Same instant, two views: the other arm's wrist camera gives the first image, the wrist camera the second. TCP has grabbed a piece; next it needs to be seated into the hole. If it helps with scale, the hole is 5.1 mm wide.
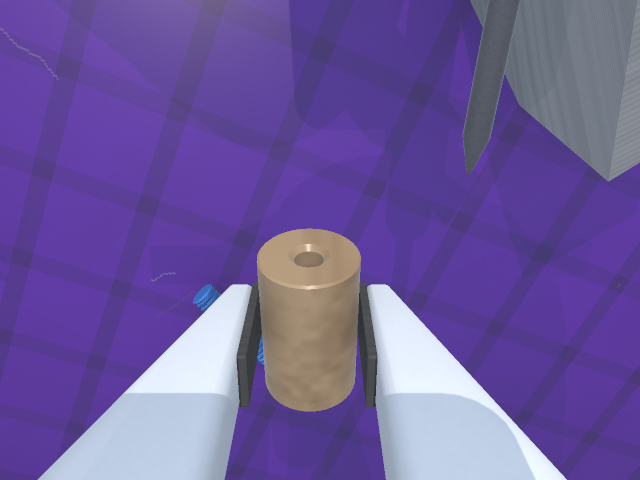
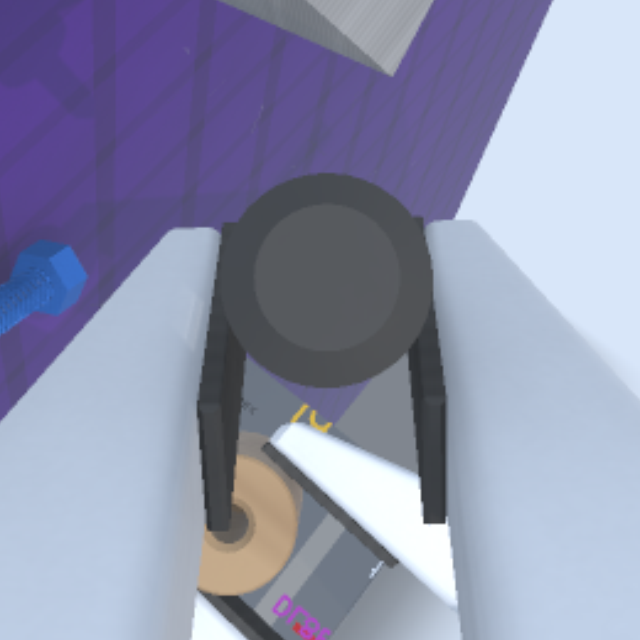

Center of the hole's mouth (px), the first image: (308, 255)
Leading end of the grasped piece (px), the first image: (468, 173)
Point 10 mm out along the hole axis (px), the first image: (308, 204)
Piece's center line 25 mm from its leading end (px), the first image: (499, 22)
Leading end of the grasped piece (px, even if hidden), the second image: (320, 325)
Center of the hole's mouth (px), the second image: (228, 524)
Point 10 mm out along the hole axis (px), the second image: (222, 538)
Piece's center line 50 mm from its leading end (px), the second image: (322, 310)
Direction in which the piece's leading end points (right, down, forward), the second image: [-0.03, 0.18, 0.98]
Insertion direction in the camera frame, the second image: [-0.01, 0.13, 0.99]
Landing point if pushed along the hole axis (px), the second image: (321, 323)
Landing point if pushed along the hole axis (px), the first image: (459, 231)
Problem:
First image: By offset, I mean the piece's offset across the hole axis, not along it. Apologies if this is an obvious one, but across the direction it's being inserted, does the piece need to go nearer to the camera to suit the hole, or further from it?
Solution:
nearer
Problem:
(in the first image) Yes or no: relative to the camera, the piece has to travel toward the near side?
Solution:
Yes
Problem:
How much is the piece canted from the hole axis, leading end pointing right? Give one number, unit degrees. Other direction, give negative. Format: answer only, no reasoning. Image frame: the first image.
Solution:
-3
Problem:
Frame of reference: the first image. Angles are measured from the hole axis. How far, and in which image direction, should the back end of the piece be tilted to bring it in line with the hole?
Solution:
3° to the left
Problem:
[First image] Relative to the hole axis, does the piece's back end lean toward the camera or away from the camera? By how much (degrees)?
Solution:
Away, 2°
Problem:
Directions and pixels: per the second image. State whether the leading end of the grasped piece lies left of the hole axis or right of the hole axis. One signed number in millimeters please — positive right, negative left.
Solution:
12.1
